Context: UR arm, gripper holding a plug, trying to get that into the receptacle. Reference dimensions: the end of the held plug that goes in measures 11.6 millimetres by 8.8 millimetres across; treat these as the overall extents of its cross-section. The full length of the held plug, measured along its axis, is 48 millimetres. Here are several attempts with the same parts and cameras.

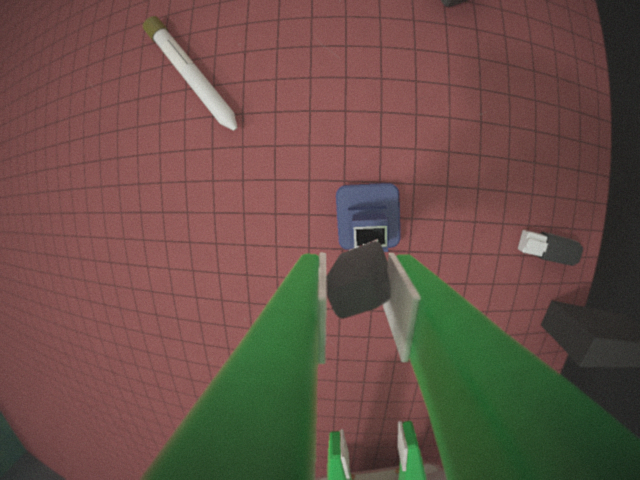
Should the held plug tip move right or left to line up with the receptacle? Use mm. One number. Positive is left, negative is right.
-2

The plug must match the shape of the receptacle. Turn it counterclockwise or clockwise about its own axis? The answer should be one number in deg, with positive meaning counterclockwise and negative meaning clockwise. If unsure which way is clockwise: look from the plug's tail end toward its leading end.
-19

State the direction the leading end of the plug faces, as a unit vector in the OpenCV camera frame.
[0.20, -0.18, 0.96]

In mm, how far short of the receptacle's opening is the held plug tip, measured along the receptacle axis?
Hard to tell when looking along the axis: about 2 to 16 mm. A look from the side would help.

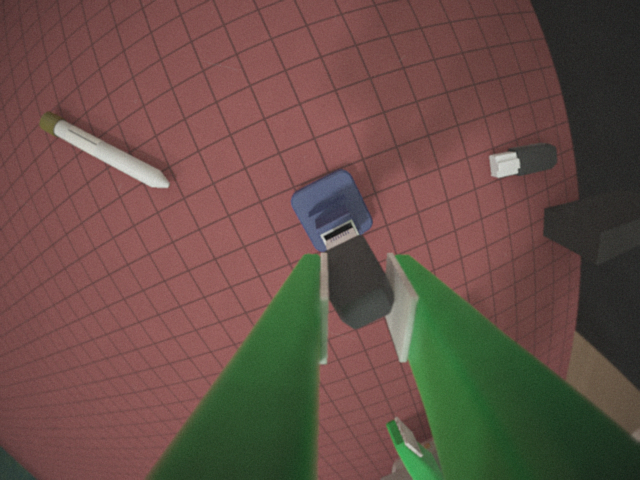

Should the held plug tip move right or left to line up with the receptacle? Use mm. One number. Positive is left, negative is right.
0

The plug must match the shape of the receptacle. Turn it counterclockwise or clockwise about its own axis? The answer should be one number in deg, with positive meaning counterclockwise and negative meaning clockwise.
0

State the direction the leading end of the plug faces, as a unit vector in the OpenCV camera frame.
[-0.05, -0.32, 0.95]

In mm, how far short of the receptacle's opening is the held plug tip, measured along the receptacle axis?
7 mm

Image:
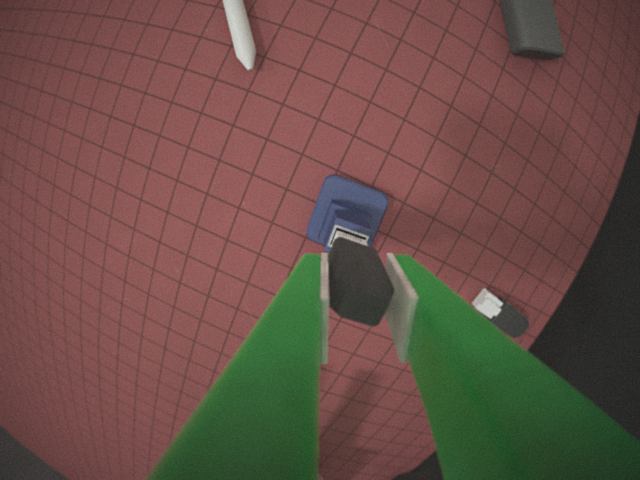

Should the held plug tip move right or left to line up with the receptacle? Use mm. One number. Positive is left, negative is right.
0

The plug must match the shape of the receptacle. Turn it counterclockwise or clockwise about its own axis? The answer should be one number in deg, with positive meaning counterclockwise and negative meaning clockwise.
0

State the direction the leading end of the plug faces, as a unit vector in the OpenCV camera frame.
[0.01, -0.31, 0.95]

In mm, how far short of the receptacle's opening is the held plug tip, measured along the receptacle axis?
2 mm

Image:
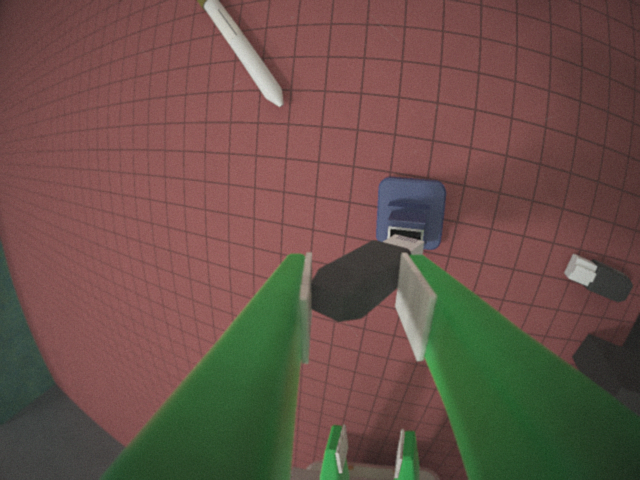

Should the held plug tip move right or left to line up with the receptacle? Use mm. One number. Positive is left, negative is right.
2

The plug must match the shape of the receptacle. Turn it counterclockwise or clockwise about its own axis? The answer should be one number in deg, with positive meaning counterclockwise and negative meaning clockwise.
0

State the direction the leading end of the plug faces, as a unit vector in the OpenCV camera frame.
[0.64, -0.27, 0.72]

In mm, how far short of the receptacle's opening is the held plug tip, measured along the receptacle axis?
8 mm
